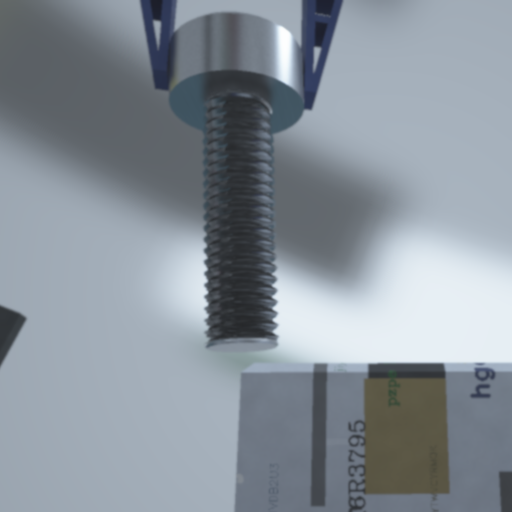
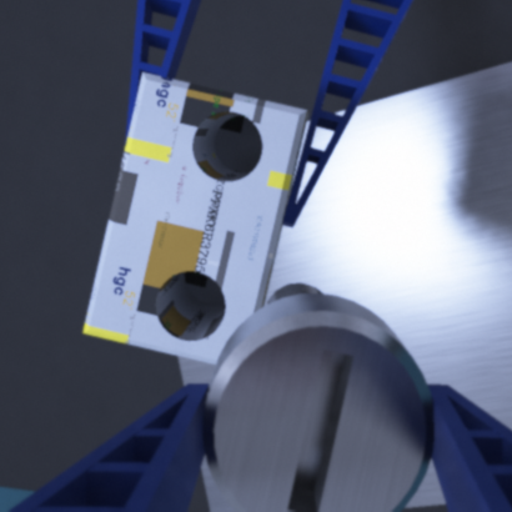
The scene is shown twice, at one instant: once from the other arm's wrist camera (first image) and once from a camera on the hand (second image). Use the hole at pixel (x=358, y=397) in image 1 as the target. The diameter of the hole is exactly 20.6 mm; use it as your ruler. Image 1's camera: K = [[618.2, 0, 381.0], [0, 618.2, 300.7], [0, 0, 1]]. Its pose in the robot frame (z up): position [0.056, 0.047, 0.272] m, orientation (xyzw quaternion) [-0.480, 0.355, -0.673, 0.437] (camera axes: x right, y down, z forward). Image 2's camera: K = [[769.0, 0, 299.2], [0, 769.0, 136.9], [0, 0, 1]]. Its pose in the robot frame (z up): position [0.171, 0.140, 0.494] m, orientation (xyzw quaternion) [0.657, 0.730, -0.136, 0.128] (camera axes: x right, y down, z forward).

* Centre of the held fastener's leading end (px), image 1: (242, 347)
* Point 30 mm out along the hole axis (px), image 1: (358, 291)
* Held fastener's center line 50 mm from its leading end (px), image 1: (239, 172)
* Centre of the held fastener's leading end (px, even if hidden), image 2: (298, 317)
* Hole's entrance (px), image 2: (190, 306)
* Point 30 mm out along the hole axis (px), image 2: (171, 332)
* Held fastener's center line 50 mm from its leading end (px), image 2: (307, 367)
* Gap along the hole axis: 12.5 mm
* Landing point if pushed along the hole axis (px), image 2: (299, 307)
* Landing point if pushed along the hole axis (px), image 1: (240, 395)

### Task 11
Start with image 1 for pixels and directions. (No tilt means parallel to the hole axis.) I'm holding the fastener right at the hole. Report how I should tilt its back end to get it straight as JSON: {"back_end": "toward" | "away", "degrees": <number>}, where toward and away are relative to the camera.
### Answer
{"back_end": "away", "degrees": 2}

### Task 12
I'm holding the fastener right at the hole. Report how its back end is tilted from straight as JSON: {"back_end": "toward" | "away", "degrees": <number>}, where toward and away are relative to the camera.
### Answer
{"back_end": "toward", "degrees": 2}

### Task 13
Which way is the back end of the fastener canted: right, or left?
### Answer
It's canted left.

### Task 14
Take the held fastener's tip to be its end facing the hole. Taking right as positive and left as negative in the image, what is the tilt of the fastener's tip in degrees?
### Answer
3°

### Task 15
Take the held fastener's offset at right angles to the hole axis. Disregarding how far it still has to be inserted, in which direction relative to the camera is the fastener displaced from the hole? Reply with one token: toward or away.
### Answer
toward

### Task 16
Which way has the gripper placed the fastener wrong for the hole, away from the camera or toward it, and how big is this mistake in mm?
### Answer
Toward the camera, 4.0 mm.
